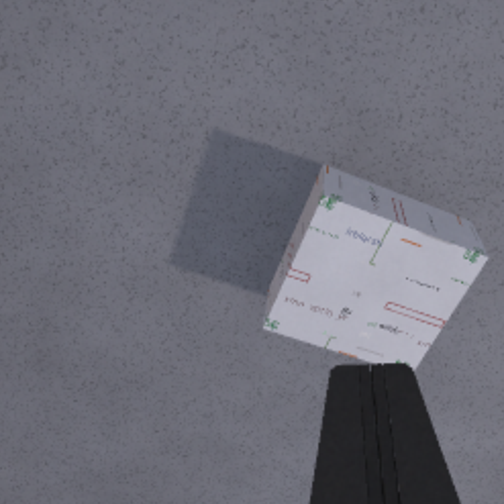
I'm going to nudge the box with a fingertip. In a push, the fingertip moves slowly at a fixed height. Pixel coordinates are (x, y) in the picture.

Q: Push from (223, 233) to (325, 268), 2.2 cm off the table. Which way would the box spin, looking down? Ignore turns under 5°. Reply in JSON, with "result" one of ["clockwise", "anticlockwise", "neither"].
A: {"result": "neither"}
